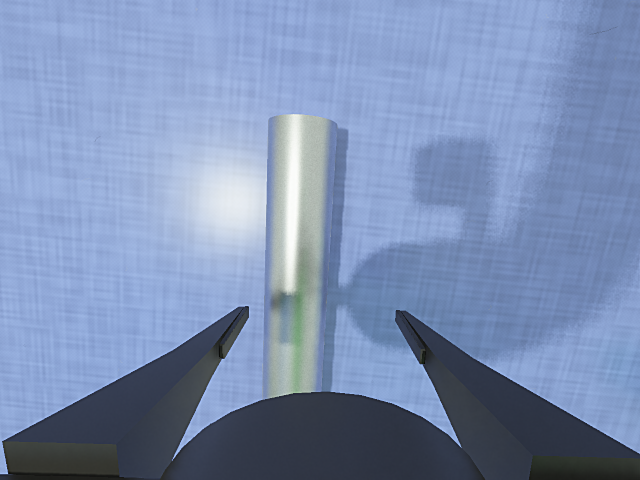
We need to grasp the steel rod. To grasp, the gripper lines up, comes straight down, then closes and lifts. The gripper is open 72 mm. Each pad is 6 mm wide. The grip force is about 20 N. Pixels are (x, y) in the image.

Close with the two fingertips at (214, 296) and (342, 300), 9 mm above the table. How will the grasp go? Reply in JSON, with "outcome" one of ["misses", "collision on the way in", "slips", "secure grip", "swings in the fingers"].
{"outcome": "secure grip"}
